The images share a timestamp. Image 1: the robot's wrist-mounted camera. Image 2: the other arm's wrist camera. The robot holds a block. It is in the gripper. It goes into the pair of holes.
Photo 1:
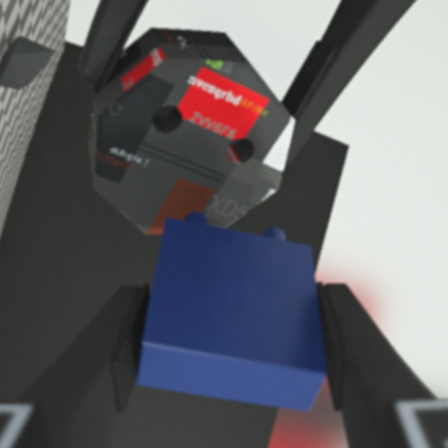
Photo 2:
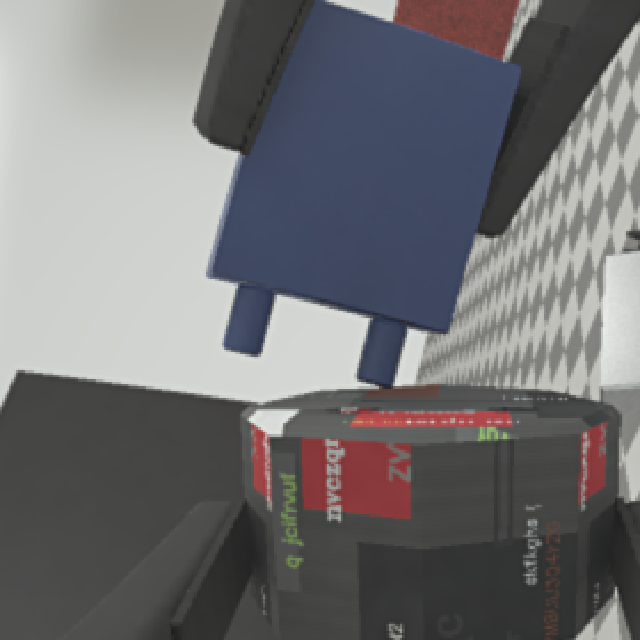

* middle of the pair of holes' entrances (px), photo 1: (205, 135)
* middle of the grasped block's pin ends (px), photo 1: (234, 228)
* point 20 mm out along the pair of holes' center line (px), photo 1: (224, 176)
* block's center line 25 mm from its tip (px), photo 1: (232, 289)
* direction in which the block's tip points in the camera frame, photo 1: [-0.04, -0.66, 0.75]
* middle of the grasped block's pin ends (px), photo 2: (307, 369)
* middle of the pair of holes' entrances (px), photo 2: (432, 409)
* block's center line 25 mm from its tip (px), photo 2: (350, 207)
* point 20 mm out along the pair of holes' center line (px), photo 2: (433, 254)
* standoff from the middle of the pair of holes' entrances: 3.6 mm
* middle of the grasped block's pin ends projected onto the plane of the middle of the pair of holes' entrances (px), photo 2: (308, 393)
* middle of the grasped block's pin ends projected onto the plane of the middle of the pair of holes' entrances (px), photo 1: (231, 220)
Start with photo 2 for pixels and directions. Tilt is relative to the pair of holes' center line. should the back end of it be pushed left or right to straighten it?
left
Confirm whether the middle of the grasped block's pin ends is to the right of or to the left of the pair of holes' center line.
left
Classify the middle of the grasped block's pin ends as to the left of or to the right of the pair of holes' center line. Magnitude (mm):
17.3 mm left
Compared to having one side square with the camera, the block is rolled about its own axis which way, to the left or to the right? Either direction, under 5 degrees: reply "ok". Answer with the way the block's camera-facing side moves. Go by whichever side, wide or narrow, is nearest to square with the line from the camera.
right
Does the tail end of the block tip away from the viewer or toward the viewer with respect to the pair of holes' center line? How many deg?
5 degrees away
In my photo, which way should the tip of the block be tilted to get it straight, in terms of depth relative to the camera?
Away from the camera
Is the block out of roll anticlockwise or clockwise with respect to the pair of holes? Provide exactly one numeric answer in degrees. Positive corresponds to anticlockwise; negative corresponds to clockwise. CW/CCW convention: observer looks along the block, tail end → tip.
+19
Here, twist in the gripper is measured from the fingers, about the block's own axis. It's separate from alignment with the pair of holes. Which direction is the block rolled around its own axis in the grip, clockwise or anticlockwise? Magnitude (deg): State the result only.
15 degrees clockwise
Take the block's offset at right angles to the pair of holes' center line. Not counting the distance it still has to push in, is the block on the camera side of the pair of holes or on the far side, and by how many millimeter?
On the far side, 20.5 mm.
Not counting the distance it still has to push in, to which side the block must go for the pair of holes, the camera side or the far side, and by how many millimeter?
To the camera side, 20.5 mm.
